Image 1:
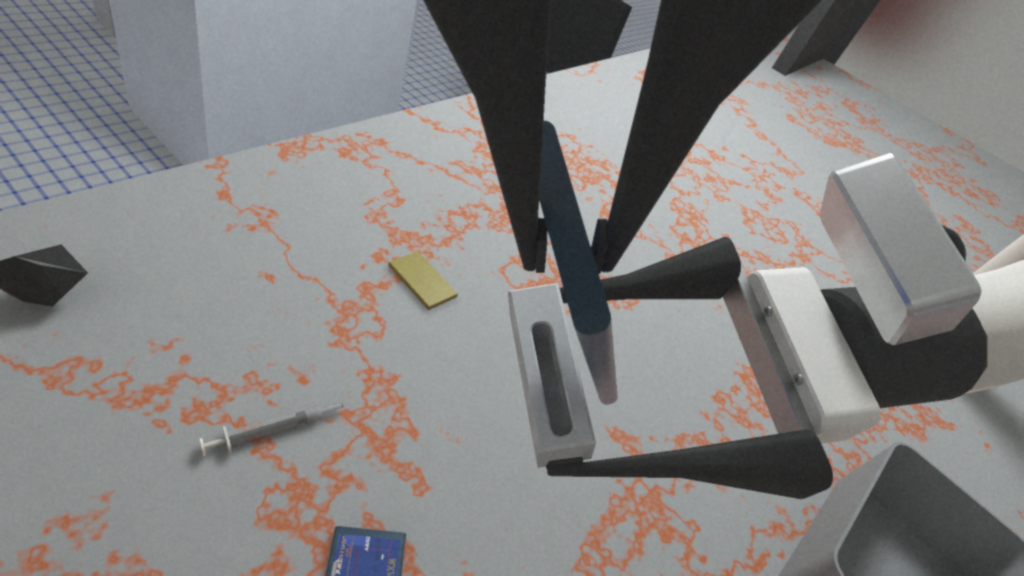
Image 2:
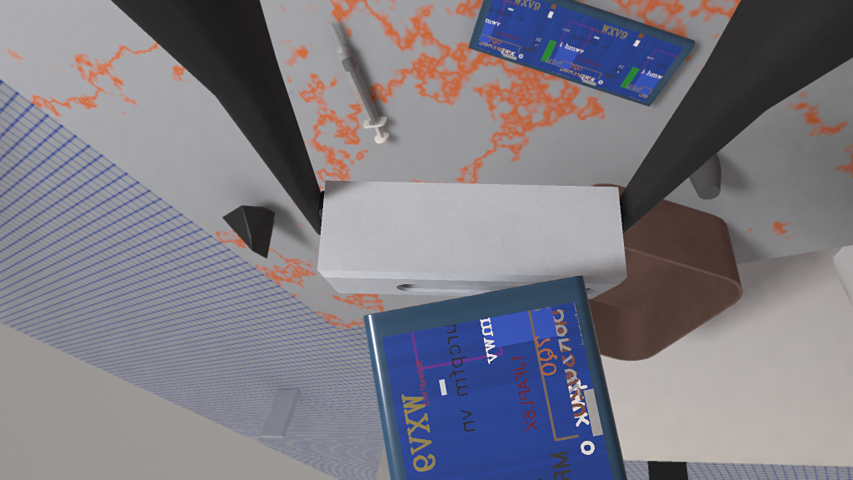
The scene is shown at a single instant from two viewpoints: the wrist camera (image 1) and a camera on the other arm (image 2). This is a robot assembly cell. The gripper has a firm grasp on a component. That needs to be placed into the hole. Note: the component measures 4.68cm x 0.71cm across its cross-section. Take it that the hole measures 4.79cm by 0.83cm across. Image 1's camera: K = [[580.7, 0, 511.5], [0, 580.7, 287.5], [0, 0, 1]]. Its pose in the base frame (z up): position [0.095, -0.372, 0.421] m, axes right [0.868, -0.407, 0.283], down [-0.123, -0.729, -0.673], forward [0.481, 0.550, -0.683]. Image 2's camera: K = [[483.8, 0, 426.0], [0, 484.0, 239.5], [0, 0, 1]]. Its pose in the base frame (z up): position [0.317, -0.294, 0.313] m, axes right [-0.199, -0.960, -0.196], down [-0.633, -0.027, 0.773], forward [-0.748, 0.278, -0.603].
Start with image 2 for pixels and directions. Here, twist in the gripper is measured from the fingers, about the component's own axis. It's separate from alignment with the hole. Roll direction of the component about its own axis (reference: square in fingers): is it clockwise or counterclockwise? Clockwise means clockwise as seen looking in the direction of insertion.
counterclockwise
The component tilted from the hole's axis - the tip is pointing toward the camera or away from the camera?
toward
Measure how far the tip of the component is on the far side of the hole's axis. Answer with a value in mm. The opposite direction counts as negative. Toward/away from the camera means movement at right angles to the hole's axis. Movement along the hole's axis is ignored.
-19.3
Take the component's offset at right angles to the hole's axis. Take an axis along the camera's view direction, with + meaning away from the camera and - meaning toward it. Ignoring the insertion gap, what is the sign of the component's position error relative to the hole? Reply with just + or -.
-
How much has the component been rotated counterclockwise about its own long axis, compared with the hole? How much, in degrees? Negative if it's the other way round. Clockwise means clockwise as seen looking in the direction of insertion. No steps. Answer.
2
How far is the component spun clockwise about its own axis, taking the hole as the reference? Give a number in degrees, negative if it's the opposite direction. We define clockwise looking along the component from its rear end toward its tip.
-2
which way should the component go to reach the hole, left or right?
right
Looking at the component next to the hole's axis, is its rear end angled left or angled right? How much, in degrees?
10° right
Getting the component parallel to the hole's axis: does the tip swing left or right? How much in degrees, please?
10° right
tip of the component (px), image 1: (593, 346)
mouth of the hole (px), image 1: (551, 375)
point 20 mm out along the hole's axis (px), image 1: (552, 355)
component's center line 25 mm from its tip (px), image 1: (590, 332)
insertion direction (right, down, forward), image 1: [0.04, 0.51, 0.86]
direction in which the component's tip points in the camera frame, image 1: [0.18, 0.29, 0.94]
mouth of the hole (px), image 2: (495, 289)
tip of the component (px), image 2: (472, 295)
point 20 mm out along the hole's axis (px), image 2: (496, 372)
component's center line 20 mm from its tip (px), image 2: (490, 391)
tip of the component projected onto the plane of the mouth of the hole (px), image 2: (472, 272)
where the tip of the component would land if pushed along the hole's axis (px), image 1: (592, 351)
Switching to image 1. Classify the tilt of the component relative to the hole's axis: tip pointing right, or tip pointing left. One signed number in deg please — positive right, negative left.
6
